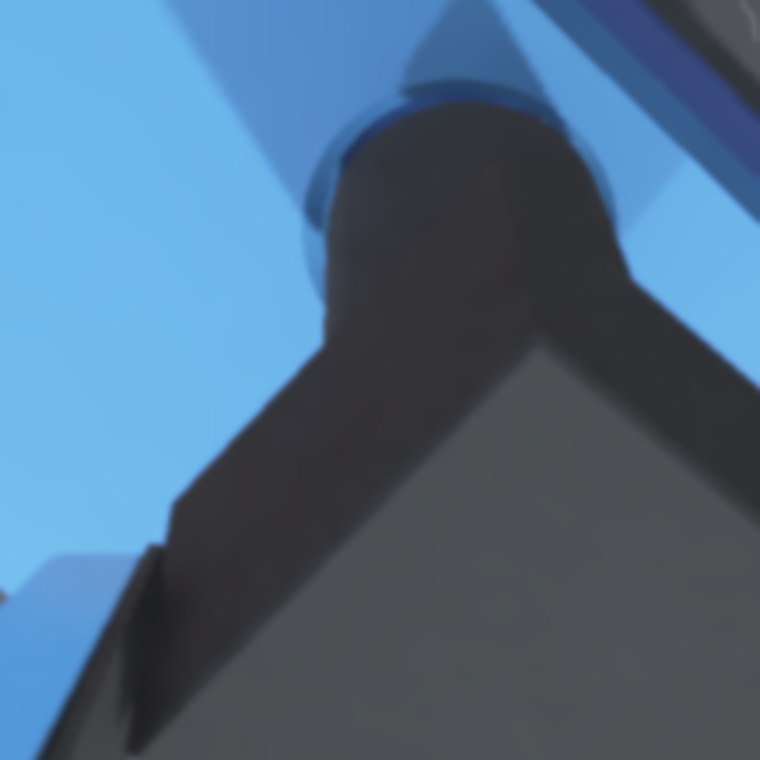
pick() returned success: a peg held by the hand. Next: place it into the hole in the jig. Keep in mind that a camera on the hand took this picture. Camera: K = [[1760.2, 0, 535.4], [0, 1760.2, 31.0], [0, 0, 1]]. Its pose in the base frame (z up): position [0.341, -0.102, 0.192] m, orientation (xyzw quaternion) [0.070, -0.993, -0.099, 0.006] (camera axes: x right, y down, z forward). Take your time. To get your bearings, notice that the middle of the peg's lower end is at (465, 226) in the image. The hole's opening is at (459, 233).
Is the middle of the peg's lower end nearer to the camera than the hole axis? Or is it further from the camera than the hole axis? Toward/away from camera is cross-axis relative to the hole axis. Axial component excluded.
Nearer
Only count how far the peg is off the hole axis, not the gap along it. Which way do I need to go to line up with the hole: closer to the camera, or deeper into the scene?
Deeper into the scene.
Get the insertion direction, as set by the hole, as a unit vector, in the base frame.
[0.00, 0.00, -1.00]
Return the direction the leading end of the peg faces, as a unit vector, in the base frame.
[0.11, -0.05, -0.99]
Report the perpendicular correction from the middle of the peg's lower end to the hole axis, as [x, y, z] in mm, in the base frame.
[0.4, 1.3, 0.0]
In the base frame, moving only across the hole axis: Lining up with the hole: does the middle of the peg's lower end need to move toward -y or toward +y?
+y
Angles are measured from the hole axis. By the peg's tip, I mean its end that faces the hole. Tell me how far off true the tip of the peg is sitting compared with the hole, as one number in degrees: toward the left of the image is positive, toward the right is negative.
6°
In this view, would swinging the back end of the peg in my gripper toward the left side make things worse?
No
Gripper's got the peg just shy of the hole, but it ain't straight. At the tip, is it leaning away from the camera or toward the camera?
Toward
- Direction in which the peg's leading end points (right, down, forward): [-0.10, -0.26, 0.96]
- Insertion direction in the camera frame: [0.00, -0.20, 0.98]
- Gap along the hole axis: 1.5 mm
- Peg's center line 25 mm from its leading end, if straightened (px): (452, 323)
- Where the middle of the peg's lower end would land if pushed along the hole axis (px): (466, 221)
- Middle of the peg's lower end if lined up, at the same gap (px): (459, 238)
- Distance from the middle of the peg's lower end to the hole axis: 1.3 mm
